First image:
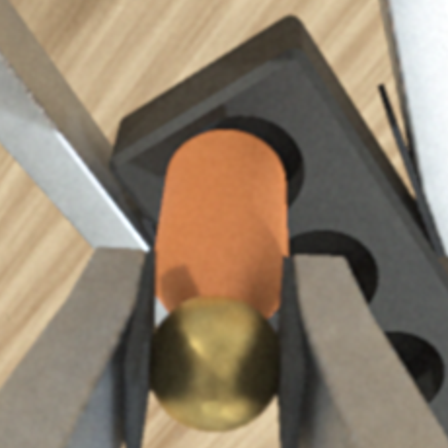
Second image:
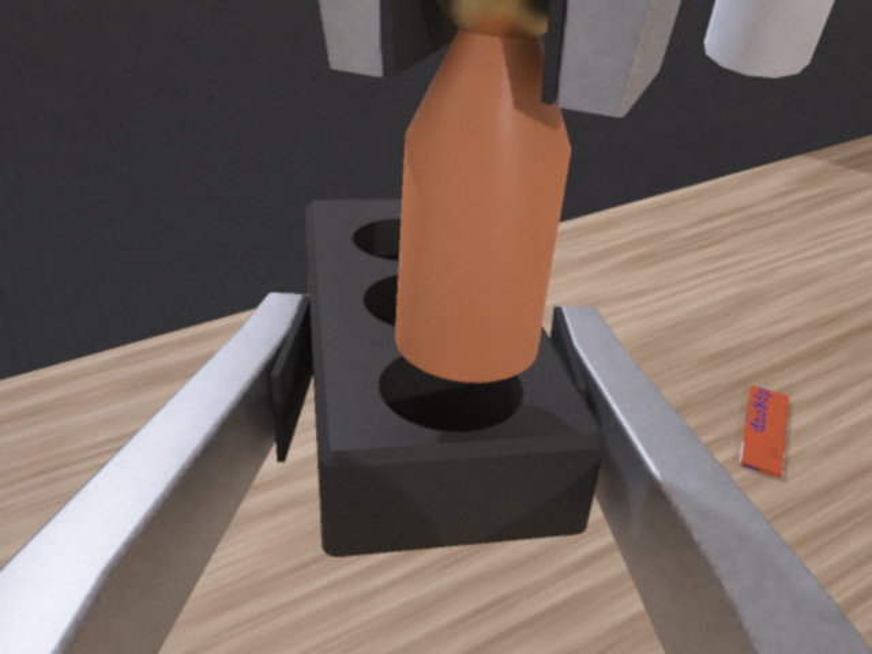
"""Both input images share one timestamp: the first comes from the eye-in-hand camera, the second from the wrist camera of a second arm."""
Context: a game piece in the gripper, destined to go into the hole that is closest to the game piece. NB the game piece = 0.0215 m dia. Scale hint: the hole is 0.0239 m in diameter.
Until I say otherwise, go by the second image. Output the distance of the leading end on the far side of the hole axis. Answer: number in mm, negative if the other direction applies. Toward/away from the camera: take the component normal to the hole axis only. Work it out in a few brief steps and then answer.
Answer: The second image: leading end at [466, 343], hole at [451, 385]
The first image: leading end at [225, 182], hole at [242, 172]
Let g be the gap along the axis, d the offset away from the second image's camera, and s the offset to the right in the second image
s ≈ 1.8 mm
In the second image it looks 6.5 mm out along the axis: 0.81 g + 0.58 d - 0.01 s = 6.5
In the first image it looks 1.8 mm out along the axis: 0.45 g + 0.84 d + 0.29 s = 1.8
Solving: g = 11.3 mm, d = -4.5 mm
Answer: -4.5

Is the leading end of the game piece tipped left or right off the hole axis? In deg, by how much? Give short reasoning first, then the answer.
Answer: Leading end at [466, 343]
30 mm back along its center line: [487, 149]
If it were straight, that would be at [483, 149]
The difference has a component of 3.5 px right
At about 7.66 px/mm, that's 3.5 / 7.66 = 0.5 mm
Its back end leans asin(0.5 / 30) = 1° that way, so its leading end points left
Answer: 1° left
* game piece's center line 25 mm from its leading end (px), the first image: [221, 256]
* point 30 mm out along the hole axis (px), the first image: [242, 253]
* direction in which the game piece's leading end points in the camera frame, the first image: [0.05, -0.55, 0.83]
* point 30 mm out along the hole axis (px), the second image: [464, 215]
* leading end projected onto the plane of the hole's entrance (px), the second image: [460, 402]
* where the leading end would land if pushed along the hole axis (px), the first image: [226, 155]
